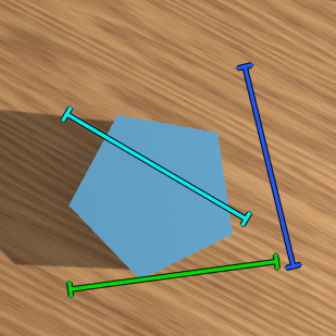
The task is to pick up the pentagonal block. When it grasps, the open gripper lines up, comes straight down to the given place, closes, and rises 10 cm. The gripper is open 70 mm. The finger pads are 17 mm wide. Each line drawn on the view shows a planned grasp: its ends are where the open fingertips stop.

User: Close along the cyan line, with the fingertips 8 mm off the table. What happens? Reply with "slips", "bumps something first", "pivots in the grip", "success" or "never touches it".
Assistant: success
